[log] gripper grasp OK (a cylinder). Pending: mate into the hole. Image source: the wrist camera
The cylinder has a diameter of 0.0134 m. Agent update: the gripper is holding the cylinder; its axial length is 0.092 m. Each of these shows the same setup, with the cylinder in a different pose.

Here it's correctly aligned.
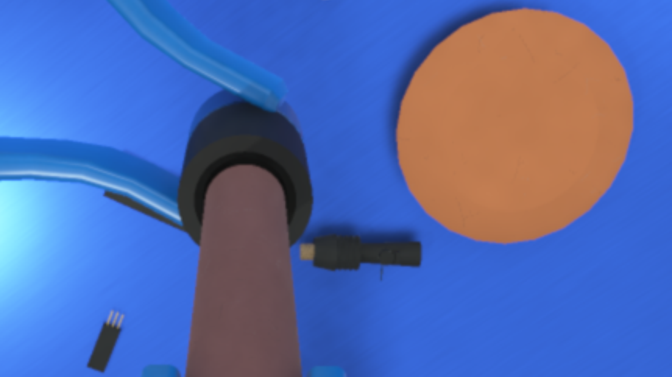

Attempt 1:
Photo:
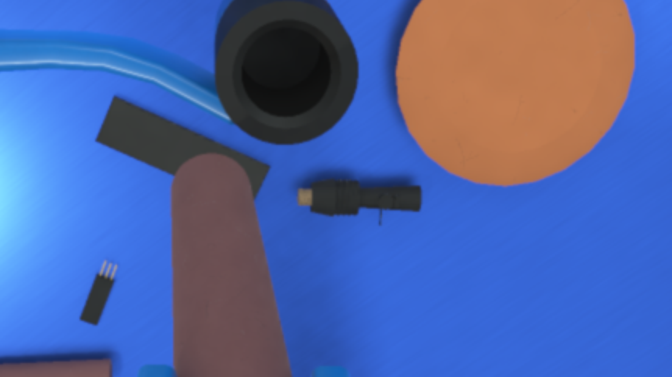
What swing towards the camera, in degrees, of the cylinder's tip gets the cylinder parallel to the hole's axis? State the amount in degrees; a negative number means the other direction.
-1
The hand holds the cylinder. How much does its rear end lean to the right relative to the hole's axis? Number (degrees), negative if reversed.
2
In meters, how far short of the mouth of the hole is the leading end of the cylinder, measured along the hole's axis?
Can't tell exactly from nearly end-on: about 0.0000 to 0.0030 m. A look from the side would help.

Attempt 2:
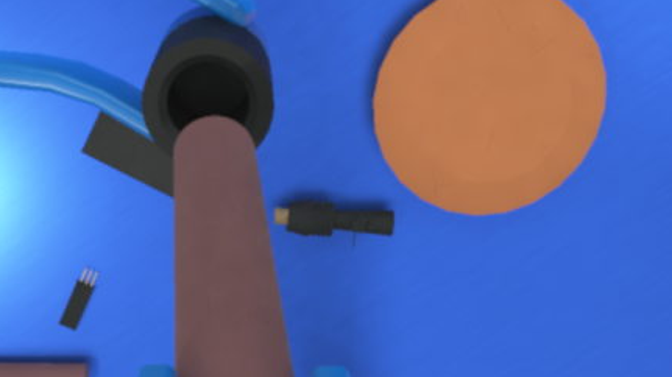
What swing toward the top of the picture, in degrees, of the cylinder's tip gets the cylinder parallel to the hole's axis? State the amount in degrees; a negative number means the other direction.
-7
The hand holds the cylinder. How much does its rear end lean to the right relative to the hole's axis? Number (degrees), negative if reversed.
4
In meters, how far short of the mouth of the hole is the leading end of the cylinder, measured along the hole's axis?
Can't tell exactly from nearly end-on: about 0.0000 to 0.0160 m. A look from the side would help.

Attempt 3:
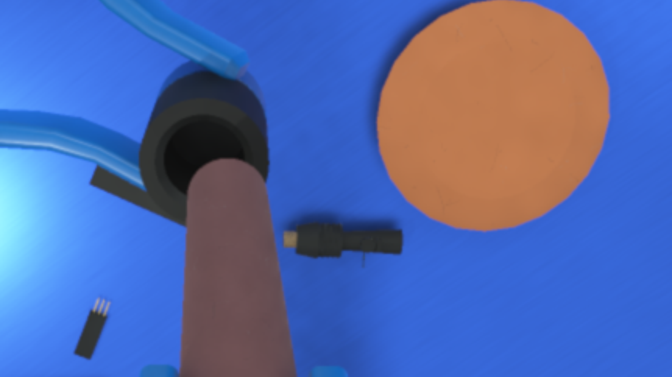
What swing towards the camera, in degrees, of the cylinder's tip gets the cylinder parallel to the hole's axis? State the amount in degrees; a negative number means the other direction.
-1
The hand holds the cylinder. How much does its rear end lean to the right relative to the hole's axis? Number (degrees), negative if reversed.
2
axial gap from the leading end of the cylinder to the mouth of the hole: 0.0104 m
